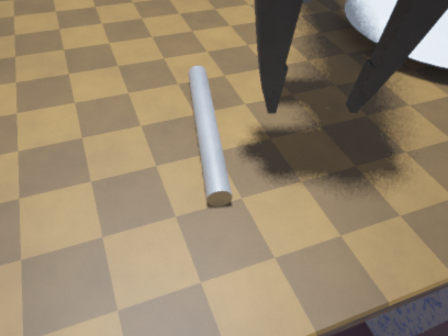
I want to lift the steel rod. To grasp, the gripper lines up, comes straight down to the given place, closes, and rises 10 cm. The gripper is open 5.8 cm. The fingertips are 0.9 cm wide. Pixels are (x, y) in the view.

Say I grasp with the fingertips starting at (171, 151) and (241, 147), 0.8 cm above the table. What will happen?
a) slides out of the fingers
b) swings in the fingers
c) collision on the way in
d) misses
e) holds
e
